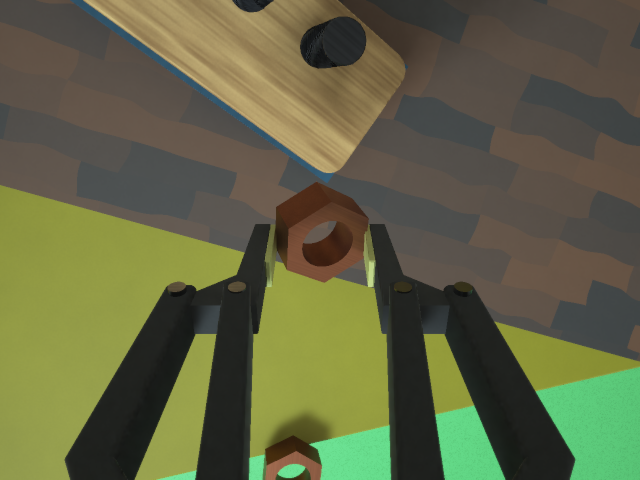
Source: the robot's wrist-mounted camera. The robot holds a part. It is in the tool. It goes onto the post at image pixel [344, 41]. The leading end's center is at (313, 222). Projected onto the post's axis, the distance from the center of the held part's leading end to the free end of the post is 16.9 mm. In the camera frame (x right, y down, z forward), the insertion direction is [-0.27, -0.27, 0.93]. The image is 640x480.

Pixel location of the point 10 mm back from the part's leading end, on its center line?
(323, 238)
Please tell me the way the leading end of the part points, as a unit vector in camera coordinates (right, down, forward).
[-0.34, -0.53, 0.78]
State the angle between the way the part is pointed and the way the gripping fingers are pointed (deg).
20 degrees
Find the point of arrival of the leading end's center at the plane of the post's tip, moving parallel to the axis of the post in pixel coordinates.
(301, 210)
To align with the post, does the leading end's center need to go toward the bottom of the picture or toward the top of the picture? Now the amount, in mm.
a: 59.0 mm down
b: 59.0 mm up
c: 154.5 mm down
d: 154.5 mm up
b
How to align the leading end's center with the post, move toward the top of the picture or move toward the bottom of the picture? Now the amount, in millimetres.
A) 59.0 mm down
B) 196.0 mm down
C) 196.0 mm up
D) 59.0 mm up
D
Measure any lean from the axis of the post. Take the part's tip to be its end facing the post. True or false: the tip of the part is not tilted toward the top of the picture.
False
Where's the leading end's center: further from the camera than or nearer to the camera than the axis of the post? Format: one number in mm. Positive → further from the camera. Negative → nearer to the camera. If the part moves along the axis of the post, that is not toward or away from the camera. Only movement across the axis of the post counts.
-0.2
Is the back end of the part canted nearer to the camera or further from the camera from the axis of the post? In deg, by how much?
Further, 9 degrees
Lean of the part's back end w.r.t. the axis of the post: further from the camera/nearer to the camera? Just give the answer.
Further
